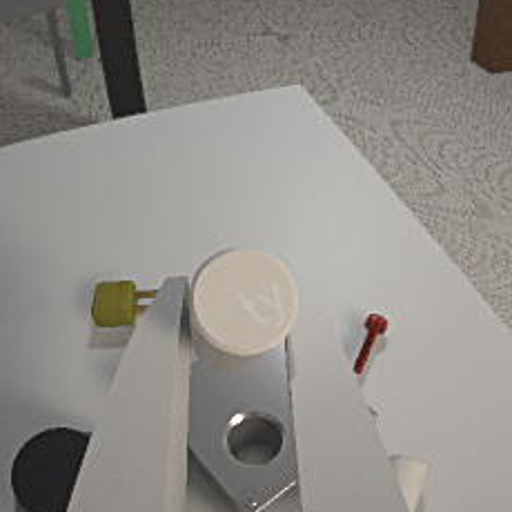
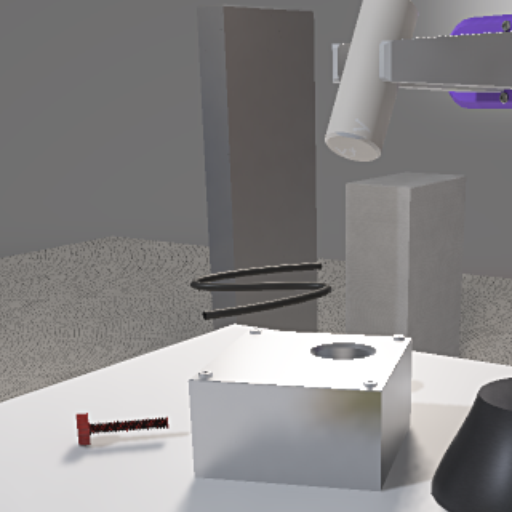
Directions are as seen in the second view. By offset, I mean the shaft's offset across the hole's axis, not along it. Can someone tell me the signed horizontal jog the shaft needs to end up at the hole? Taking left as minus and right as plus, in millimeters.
-3.9 mm
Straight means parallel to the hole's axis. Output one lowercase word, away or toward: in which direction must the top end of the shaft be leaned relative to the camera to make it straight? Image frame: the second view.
toward
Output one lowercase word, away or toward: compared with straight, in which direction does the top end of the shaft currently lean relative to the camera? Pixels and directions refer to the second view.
away
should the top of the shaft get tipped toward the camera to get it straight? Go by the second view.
yes
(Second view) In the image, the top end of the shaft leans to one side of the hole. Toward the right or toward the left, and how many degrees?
Toward the right, 15°
